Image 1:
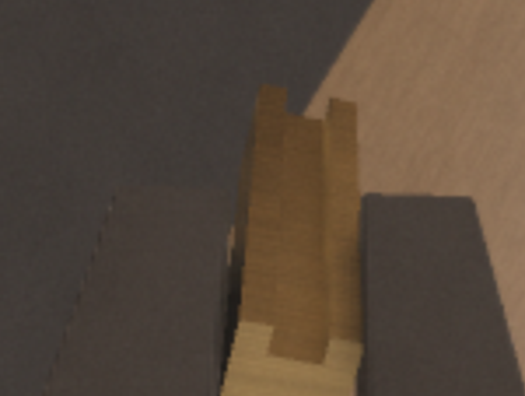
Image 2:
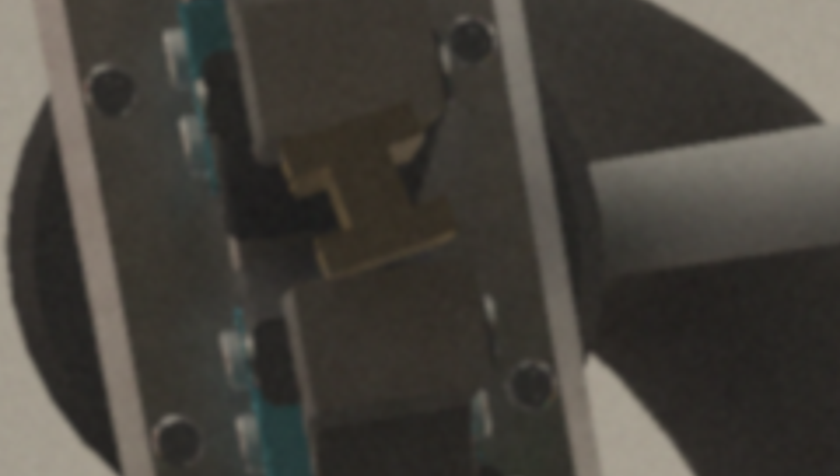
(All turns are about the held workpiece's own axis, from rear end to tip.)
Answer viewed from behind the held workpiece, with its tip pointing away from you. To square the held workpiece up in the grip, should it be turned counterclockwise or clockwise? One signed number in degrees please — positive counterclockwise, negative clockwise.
11
